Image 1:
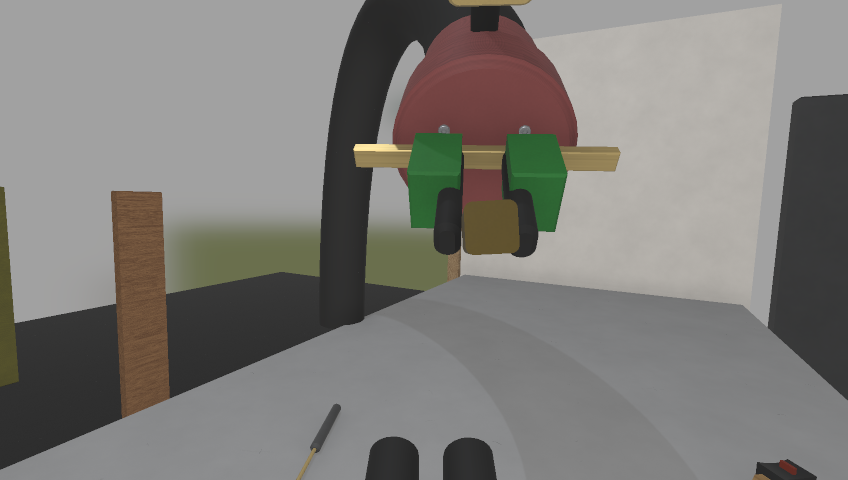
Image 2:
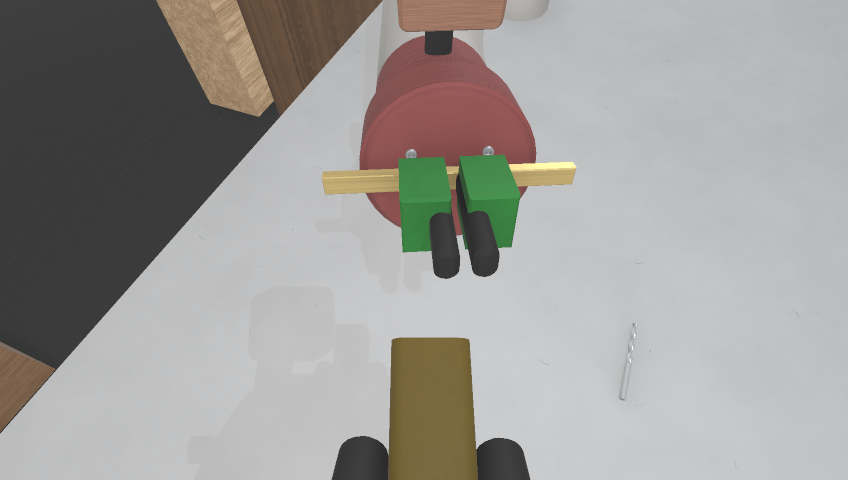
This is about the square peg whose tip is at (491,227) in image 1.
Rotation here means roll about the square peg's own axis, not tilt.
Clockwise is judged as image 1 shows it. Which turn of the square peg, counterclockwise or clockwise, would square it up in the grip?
clockwise
